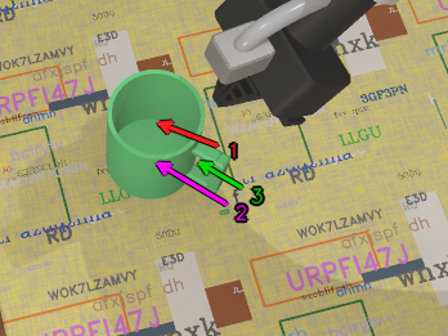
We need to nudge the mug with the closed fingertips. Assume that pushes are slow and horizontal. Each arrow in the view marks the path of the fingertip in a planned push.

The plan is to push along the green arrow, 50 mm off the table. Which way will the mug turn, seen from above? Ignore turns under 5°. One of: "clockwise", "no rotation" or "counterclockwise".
no rotation
